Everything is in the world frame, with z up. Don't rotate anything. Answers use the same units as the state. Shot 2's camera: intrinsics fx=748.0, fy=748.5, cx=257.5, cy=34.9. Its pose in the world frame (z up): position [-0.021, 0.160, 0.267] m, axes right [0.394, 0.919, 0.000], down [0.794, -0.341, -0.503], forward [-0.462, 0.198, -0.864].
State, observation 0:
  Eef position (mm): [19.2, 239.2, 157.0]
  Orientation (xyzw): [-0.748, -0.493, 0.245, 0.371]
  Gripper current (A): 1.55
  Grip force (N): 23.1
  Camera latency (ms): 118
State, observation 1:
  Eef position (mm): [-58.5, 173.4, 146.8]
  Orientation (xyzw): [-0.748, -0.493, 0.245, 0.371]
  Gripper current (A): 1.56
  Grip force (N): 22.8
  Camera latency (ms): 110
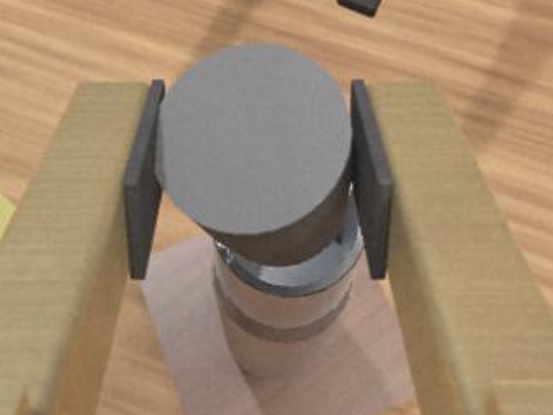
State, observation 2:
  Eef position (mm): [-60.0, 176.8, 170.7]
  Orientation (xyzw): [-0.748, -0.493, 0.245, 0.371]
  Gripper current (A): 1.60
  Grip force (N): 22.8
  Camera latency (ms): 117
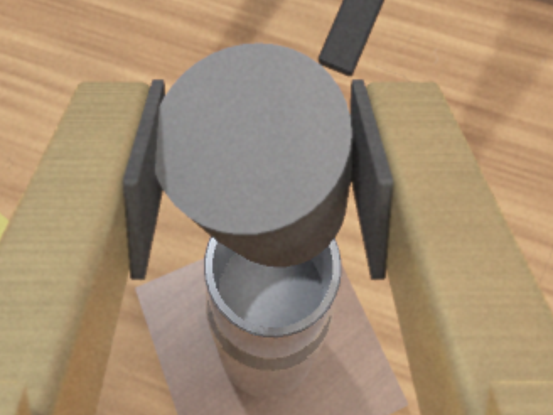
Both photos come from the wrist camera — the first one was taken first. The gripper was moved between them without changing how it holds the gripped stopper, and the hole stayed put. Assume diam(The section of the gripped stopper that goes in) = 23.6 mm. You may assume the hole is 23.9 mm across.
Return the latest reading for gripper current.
1.60 A

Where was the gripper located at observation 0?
[19.2, 239.2, 157.0]

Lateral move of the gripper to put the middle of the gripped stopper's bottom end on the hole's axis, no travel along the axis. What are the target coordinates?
[-59.5, 176.0, 170.7]

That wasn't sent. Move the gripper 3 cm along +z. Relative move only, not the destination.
[0.0, 0.0, 30.0]
